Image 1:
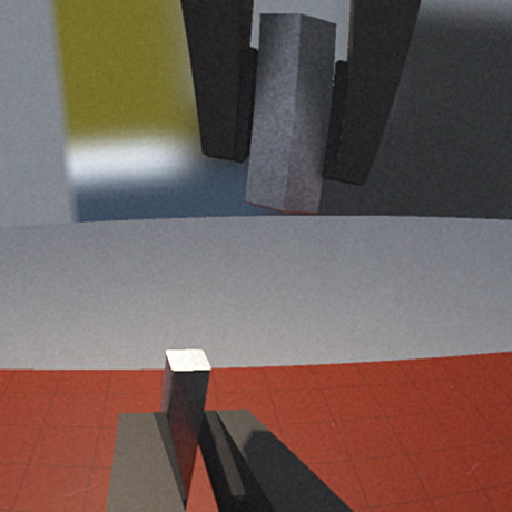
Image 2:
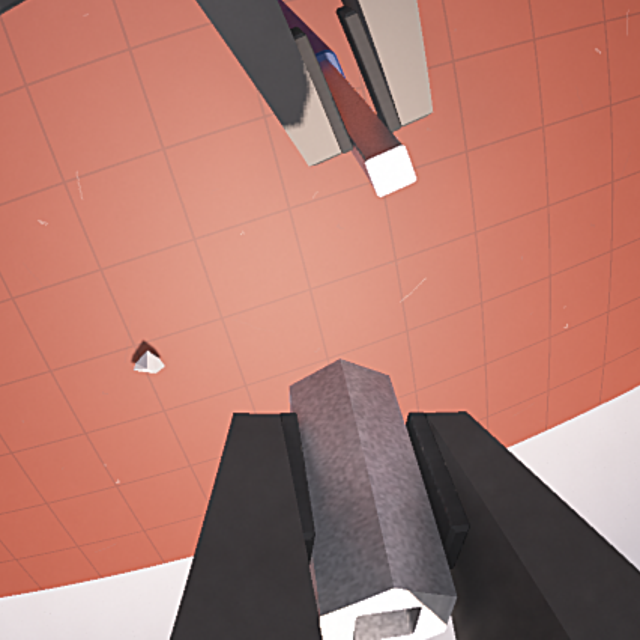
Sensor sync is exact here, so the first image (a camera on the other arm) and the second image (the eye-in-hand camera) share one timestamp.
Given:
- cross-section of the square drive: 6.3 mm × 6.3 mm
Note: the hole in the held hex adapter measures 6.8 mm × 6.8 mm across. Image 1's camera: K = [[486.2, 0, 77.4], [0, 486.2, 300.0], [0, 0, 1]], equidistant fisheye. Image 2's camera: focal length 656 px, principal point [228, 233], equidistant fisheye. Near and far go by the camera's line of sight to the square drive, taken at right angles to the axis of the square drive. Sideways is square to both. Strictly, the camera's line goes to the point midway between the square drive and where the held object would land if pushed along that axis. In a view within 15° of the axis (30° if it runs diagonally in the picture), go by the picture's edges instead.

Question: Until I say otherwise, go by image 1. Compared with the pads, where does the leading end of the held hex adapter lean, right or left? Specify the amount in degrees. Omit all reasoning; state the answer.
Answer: right, 1°

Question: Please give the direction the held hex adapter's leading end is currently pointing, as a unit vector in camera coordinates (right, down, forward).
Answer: [-0.04, 0.92, 0.39]

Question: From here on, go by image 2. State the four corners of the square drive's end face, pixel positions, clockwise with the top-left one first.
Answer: [365, 161], [403, 144], [416, 180], [378, 197]

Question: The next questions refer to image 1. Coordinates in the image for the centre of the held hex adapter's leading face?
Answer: [280, 204]

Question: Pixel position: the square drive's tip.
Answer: [188, 359]

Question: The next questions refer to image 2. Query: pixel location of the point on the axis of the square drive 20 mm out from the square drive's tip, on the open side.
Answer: [435, 234]

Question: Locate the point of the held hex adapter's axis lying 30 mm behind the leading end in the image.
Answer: [379, 590]

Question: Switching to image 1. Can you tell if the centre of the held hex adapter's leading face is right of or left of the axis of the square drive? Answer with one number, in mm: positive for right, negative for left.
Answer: +13

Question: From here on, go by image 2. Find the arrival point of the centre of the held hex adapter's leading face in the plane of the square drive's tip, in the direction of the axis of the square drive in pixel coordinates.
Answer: [312, 308]

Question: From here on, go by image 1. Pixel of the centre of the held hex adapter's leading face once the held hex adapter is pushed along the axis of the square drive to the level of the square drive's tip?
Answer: [265, 314]

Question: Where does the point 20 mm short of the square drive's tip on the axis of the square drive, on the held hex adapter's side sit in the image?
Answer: [200, 240]

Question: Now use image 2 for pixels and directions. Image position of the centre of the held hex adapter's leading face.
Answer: [338, 400]

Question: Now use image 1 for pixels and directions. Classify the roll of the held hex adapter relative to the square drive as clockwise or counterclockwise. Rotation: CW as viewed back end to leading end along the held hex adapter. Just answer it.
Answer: clockwise

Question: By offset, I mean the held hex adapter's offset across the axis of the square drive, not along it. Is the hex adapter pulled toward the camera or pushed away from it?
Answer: pushed

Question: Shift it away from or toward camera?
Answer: Toward

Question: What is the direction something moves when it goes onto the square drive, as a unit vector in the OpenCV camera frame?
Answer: [0.00, 0.92, 0.39]

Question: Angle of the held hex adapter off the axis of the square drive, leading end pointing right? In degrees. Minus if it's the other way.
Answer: -2

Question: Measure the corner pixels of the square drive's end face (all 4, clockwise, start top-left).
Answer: [166, 350], [202, 350], [211, 369], [172, 370]

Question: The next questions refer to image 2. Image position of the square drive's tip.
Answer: [391, 171]
